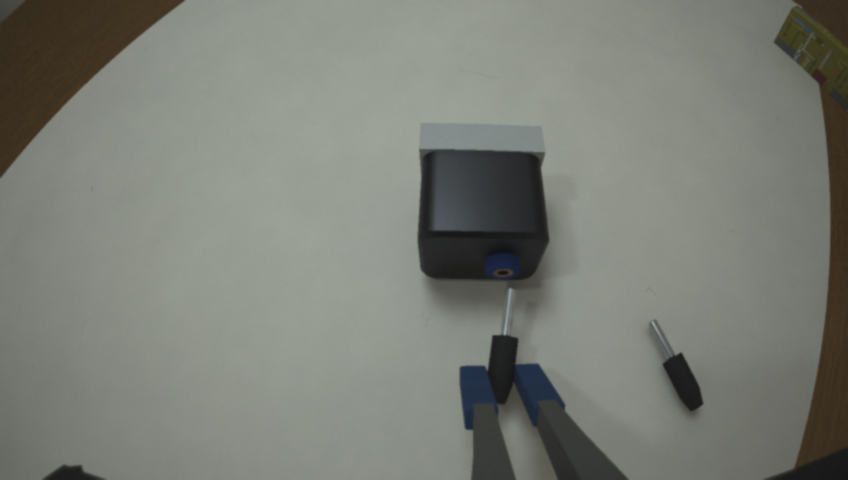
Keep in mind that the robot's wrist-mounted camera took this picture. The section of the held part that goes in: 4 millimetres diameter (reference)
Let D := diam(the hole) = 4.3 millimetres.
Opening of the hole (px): (503, 272)
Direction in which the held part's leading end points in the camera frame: [0.15, -0.94, 0.30]
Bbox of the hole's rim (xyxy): [497, 270, 508, 275]
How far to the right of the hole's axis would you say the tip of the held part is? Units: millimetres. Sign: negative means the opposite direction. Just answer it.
2.7
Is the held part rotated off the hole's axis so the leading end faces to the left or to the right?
Right
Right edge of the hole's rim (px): (508, 272)
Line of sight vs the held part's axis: 77.3 degrees
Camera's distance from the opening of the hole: 16.3 cm
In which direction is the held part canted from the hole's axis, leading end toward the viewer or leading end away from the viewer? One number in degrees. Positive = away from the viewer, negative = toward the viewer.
-9.2
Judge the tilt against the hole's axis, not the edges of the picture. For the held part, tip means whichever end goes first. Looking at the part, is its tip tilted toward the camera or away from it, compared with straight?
toward
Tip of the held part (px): (511, 288)
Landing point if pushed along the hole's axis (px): (510, 273)
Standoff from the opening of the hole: 6.0 mm
